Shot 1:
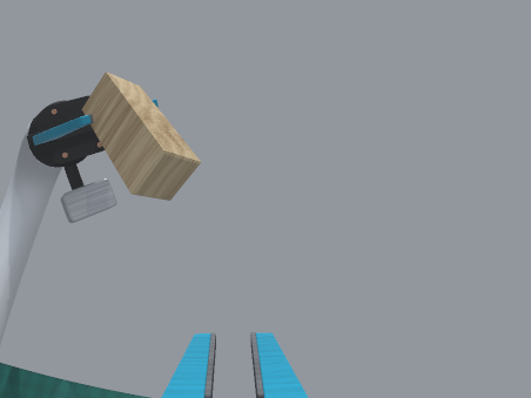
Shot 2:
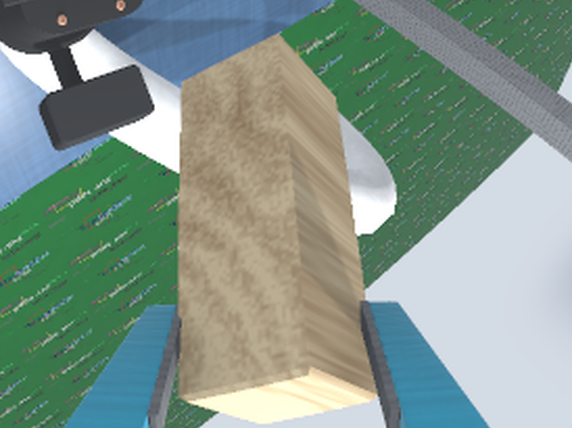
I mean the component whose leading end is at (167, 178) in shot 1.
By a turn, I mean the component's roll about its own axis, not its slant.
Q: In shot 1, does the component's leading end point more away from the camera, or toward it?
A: toward
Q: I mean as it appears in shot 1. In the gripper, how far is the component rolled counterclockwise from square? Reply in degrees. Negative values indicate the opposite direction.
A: -31.8
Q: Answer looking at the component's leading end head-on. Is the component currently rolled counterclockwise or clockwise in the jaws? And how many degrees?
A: clockwise, 31.8°
